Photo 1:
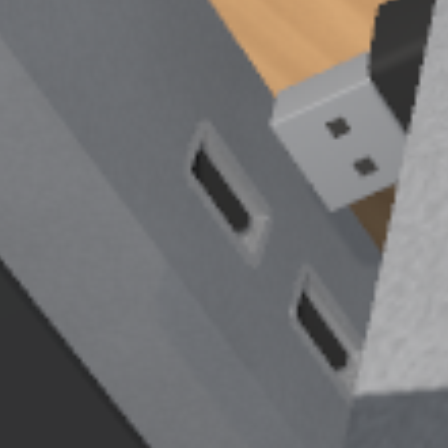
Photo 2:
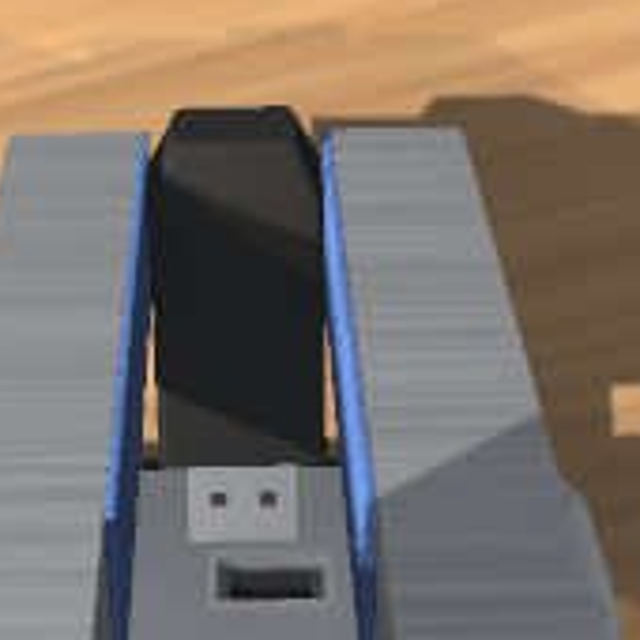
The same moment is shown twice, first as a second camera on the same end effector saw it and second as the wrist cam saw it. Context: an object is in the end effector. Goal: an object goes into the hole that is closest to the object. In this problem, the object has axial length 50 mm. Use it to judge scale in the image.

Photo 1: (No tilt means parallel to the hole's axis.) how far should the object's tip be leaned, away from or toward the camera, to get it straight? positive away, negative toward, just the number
+3°
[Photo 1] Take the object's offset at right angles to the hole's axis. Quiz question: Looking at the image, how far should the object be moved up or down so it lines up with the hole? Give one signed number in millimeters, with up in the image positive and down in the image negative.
-1.1 mm
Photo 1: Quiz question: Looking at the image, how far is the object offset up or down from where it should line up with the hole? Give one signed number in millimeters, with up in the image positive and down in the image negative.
+1.1 mm
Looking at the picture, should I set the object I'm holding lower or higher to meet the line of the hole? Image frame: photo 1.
lower
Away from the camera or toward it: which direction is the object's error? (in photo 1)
Toward the camera.
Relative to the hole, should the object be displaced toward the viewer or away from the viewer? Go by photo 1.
Away from the viewer
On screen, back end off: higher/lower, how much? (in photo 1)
Higher, 4°
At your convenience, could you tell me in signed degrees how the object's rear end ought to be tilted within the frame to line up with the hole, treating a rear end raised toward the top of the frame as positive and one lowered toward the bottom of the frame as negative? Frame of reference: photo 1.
-4°
